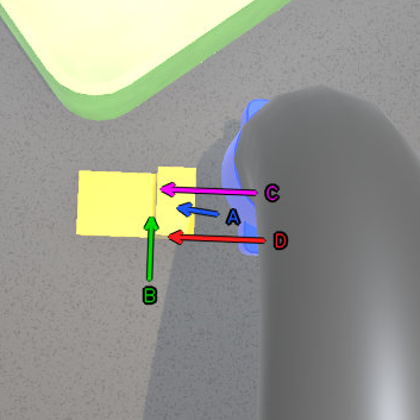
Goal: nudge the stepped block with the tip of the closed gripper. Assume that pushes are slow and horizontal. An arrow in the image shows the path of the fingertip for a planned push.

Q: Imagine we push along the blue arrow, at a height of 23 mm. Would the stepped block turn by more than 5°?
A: No.
